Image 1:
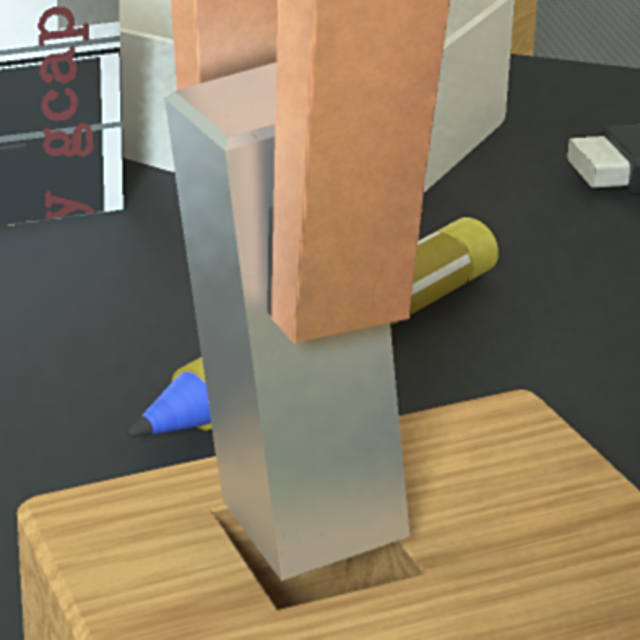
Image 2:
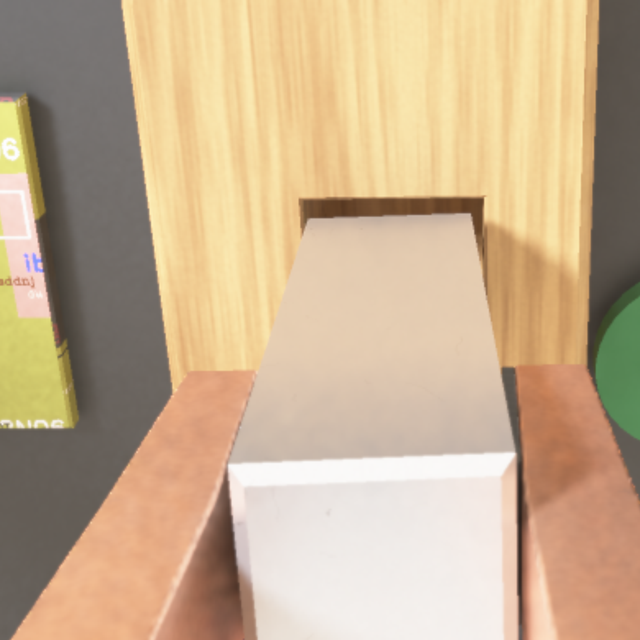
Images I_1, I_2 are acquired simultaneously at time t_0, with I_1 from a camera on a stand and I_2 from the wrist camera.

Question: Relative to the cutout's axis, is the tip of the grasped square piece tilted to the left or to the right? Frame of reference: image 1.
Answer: right
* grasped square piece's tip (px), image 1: [314, 524]
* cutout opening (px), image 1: [315, 540]
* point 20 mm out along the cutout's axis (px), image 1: [318, 432]
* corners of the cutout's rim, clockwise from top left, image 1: [212, 509], [348, 478], [424, 572], [277, 608]
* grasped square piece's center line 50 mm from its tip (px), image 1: [280, 241]
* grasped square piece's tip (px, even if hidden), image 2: [393, 290]
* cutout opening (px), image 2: [396, 282]
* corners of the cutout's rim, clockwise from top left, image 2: [301, 200], [483, 198], [484, 359], [313, 361]
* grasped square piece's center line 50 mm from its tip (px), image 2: [385, 456]
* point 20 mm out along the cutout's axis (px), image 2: [387, 350]
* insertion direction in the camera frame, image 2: [0.00, -0.42, 0.91]
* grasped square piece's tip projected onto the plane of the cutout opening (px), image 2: [394, 280]
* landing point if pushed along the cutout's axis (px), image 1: [313, 541]
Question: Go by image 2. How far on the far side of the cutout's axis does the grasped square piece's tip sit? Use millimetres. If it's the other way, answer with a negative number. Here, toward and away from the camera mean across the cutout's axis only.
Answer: -0.3
